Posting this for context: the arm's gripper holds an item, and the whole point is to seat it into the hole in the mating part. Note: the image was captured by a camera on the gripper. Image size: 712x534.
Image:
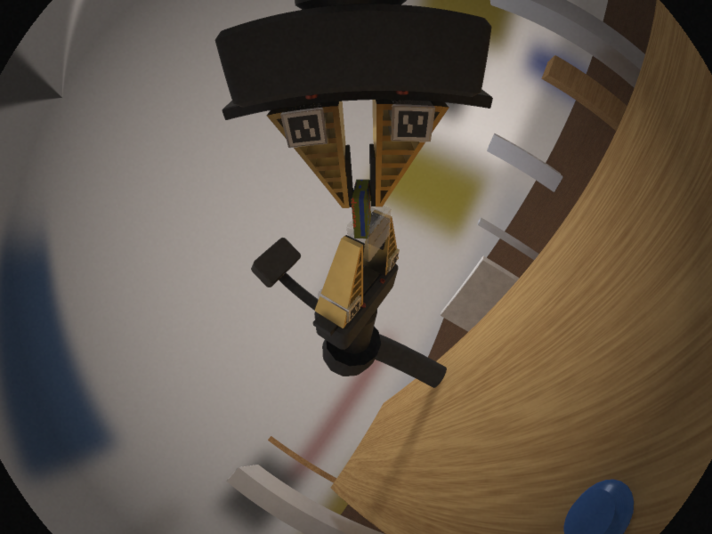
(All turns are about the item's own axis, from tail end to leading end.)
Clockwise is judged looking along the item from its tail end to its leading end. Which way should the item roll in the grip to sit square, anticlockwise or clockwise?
Anticlockwise

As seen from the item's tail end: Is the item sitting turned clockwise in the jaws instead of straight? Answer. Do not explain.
Yes

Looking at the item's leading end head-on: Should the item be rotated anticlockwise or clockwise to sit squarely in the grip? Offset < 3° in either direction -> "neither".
Clockwise
